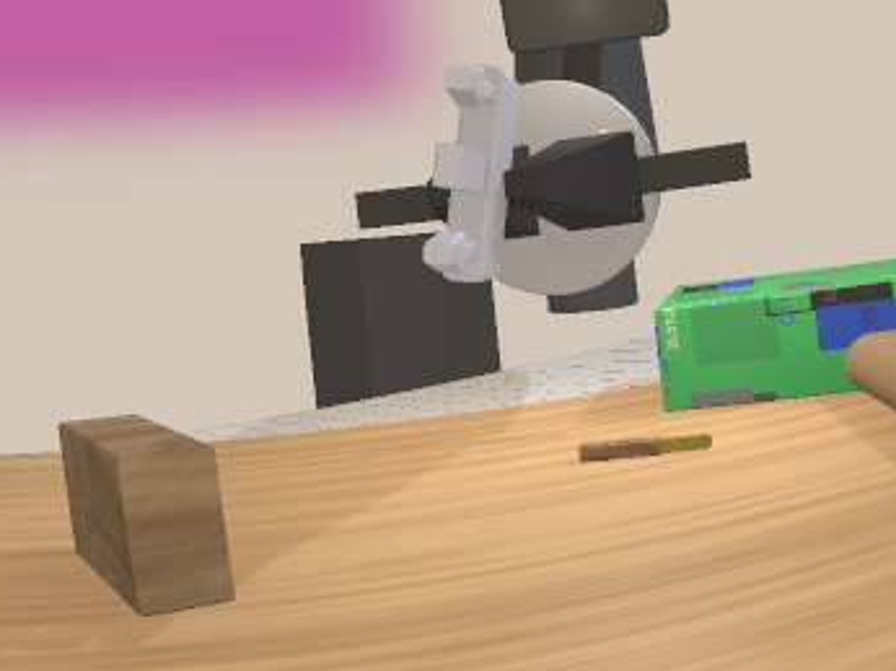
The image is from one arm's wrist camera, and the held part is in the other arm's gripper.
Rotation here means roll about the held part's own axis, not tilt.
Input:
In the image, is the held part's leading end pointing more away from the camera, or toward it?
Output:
toward
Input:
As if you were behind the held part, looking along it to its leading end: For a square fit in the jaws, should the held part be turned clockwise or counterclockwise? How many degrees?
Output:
13° clockwise
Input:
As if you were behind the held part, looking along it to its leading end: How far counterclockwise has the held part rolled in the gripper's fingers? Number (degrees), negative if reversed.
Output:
13
